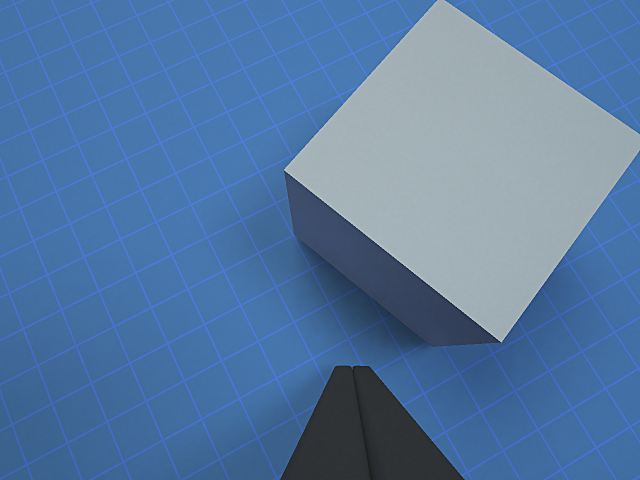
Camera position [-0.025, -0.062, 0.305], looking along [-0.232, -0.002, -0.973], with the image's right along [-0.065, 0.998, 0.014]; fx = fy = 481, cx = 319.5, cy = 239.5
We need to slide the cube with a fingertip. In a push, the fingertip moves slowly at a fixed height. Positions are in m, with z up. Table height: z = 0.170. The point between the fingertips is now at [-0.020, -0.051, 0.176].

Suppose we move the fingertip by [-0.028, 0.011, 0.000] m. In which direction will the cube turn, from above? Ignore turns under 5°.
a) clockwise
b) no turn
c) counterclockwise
b

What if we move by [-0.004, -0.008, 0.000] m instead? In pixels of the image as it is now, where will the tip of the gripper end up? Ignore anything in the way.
[320, 357]

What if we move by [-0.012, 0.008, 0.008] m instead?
[388, 328]

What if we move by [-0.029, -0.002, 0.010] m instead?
[352, 259]
